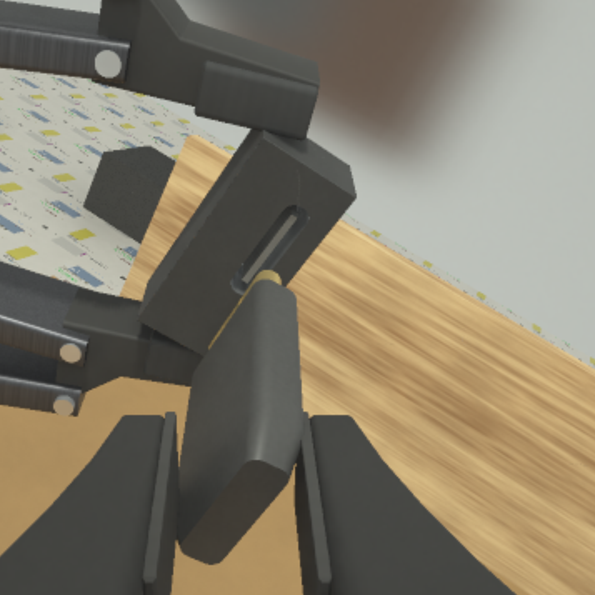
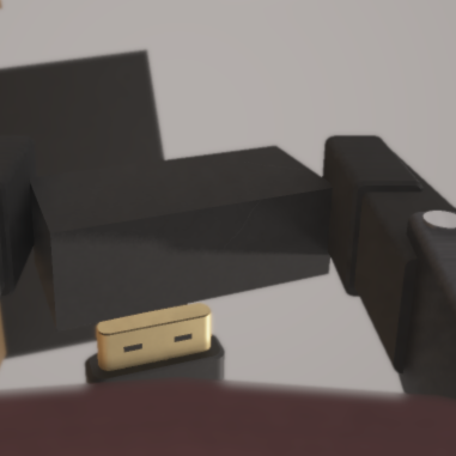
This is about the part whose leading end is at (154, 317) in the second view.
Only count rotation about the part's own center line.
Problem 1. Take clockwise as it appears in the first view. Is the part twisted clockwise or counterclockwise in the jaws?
clockwise
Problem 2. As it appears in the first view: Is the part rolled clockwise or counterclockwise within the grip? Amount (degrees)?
clockwise, 30°
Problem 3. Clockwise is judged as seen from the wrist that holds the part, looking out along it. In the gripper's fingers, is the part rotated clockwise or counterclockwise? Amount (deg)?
clockwise, 30°
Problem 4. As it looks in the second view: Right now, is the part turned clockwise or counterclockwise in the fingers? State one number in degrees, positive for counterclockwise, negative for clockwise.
+30
